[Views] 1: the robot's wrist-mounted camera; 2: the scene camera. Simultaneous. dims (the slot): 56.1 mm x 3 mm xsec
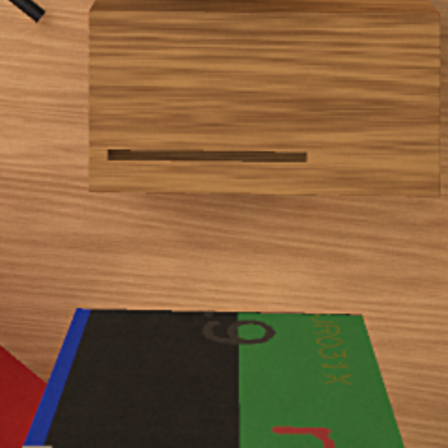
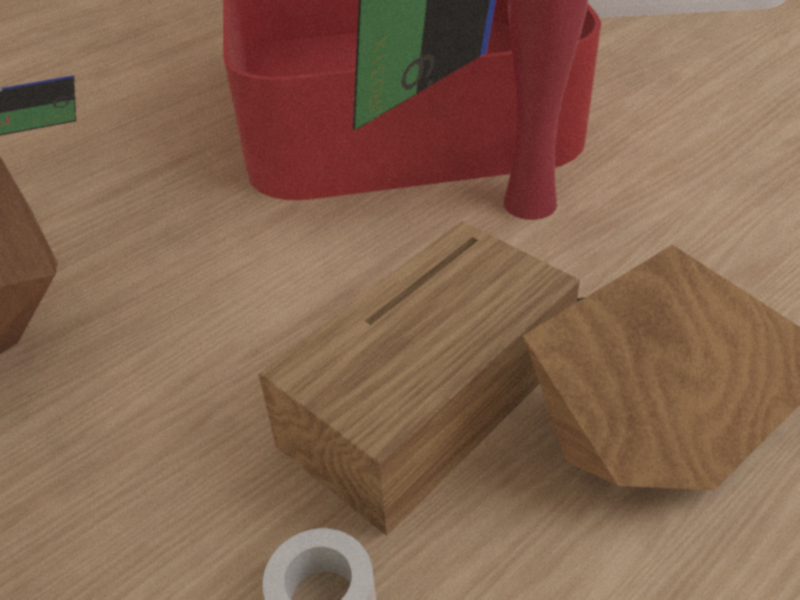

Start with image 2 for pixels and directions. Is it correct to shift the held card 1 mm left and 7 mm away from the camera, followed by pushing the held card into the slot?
Not yet. Tilt the held card's rear end 7° left and 6° away from the camera, pivoting on its tip. Then make that move, and guide it straight in.
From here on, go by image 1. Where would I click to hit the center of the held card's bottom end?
[218, 313]
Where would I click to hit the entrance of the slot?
[206, 156]
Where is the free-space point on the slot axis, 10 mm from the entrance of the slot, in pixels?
[205, 173]
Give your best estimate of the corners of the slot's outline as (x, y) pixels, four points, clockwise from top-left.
[107, 149], [306, 152], [306, 162], [107, 160]
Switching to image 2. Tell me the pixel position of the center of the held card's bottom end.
[423, 89]
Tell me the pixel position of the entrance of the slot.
[424, 278]
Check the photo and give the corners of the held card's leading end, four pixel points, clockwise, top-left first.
[356, 127], [480, 54], [483, 55], [358, 128]
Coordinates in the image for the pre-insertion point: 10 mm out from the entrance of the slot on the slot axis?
[423, 256]
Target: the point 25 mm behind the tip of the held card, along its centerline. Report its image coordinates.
[433, 4]
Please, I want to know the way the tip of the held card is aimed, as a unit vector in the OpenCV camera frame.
[-0.08, 0.65, 0.76]
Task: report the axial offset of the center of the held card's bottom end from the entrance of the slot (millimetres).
75 mm
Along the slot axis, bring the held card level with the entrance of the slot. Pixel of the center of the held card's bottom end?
[428, 291]
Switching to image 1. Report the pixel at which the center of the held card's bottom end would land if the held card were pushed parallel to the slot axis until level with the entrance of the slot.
[221, 137]
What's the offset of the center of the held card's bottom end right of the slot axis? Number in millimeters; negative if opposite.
+4
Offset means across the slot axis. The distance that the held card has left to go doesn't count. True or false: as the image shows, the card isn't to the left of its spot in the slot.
True
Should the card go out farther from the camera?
Yes
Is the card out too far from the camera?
No
